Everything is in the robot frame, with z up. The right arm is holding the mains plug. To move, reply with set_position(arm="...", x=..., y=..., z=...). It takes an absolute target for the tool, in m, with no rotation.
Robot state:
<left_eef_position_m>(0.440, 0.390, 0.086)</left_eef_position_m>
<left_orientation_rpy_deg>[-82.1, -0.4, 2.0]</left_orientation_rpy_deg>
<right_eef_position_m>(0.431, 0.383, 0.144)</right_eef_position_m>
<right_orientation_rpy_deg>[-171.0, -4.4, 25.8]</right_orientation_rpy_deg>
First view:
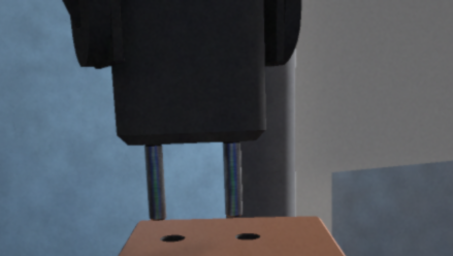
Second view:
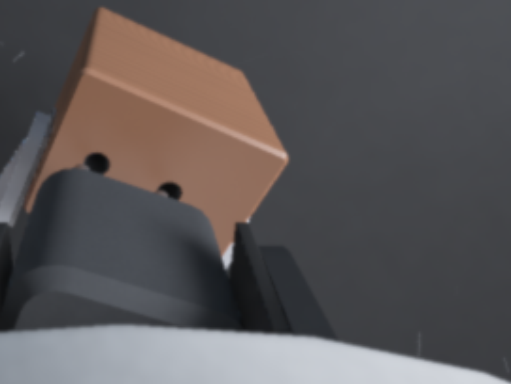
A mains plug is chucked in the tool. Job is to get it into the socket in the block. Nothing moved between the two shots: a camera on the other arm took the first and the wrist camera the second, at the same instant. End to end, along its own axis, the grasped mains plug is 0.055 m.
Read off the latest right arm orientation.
[-171.0, -4.4, 25.8]
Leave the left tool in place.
set_position(arm="left", x=0.440, y=0.390, z=0.086)
